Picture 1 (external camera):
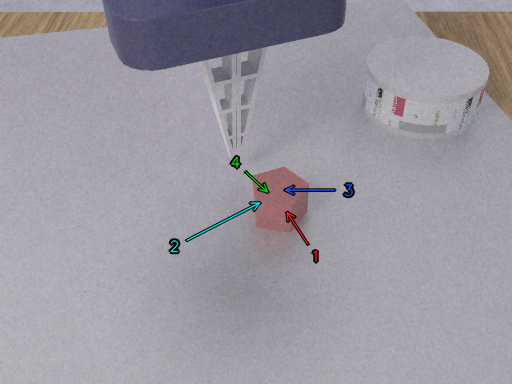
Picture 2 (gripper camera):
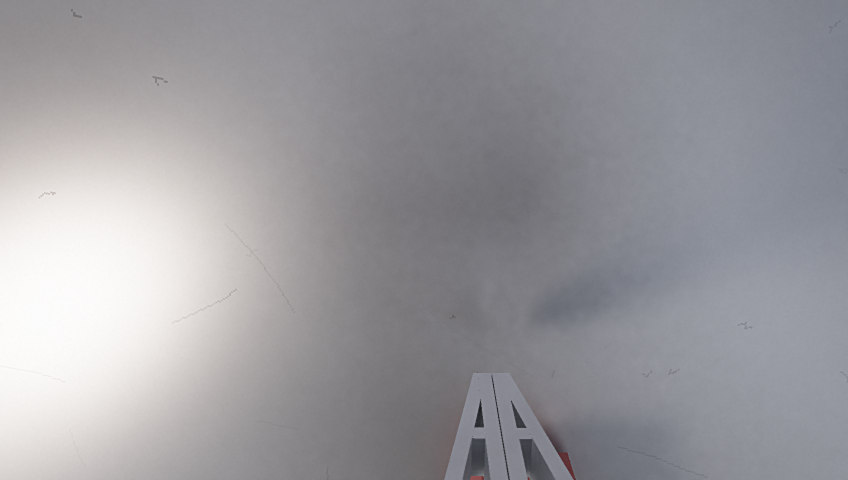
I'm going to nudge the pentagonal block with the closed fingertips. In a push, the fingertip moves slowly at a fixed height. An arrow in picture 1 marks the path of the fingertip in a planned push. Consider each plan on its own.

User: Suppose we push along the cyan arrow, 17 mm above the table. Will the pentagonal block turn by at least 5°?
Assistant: No

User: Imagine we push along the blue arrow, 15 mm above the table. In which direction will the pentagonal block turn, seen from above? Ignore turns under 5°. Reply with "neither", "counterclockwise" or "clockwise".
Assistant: counterclockwise

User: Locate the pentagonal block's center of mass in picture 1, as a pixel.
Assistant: (278, 199)
